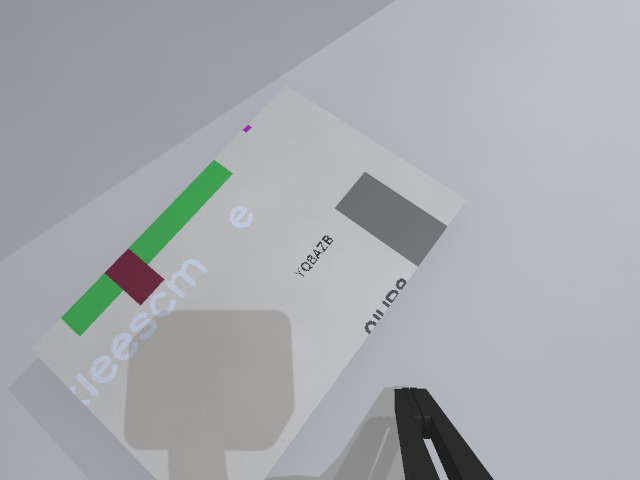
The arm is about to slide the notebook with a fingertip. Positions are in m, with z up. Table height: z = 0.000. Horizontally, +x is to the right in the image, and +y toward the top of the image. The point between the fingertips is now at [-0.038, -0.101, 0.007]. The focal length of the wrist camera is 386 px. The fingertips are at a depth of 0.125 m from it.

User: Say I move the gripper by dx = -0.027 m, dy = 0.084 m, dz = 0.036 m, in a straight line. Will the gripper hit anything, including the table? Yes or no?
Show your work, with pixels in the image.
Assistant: Path of the gripper's tip: [409, 396] to [322, 109]
Height above the table: 0.007 m to 0.043 m
Nothing is in the way.
Answer: No
